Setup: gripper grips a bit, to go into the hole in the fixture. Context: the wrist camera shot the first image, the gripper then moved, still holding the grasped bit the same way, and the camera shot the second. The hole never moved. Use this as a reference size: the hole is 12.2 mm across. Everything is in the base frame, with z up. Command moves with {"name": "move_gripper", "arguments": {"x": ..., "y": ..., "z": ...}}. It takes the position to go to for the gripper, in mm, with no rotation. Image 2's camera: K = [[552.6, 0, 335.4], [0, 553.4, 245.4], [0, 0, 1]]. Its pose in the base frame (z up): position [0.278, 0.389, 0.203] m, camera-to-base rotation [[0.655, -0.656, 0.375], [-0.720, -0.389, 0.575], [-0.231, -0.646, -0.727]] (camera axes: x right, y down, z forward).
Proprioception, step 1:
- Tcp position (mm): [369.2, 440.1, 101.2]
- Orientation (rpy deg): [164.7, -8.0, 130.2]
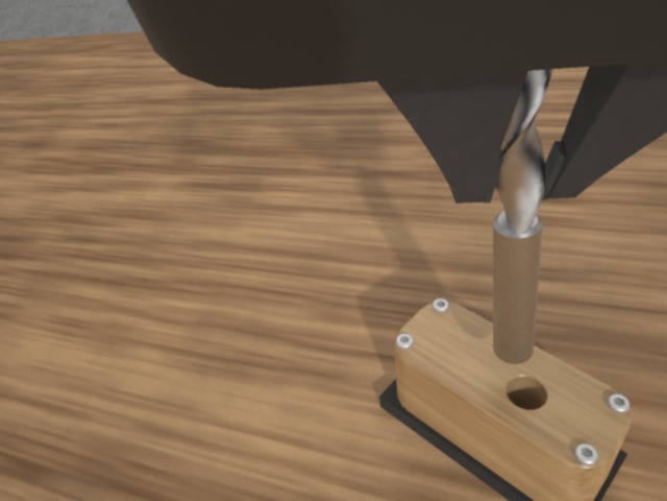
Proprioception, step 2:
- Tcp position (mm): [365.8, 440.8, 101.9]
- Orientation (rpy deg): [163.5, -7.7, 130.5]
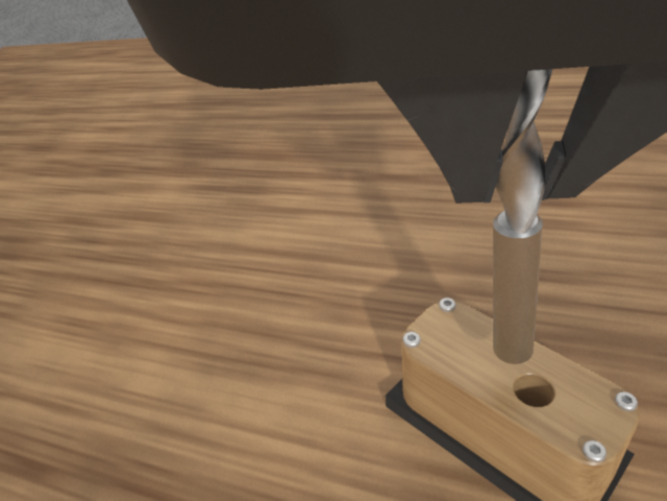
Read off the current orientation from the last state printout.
[163.5, -7.7, 130.5]
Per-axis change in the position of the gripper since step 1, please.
[-3.4, 0.7, 0.7]
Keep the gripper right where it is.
{"name": "move_gripper", "arguments": {"x": 365.8, "y": 440.8, "z": 101.9}}
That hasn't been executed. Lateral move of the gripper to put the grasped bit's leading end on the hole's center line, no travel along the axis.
{"name": "move_gripper", "arguments": {"x": 366.0, "y": 432.2, "z": 101.8}}
